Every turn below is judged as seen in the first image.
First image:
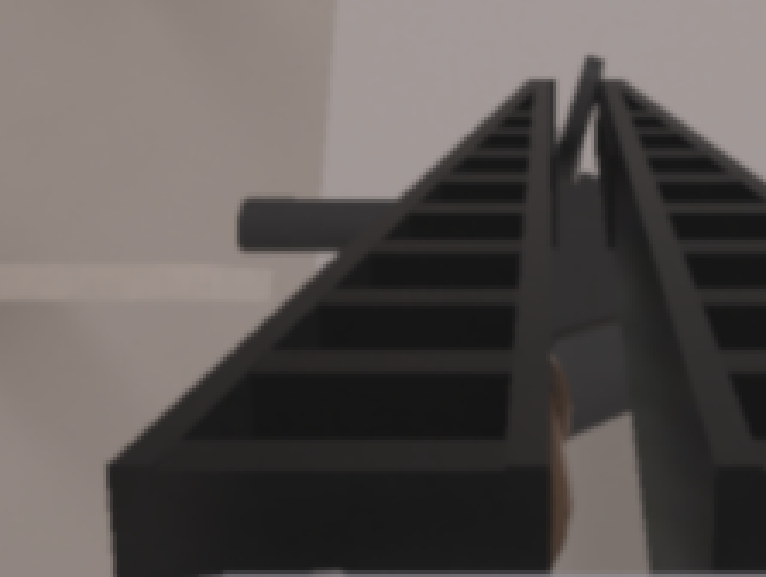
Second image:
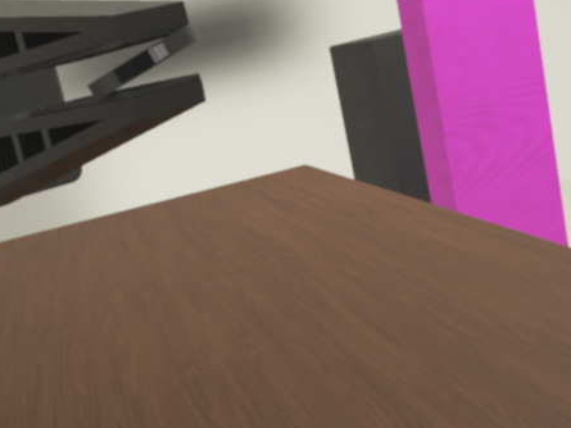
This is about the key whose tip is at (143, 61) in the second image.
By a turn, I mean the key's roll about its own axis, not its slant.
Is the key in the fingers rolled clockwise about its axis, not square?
yes
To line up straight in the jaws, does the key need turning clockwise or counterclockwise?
counterclockwise
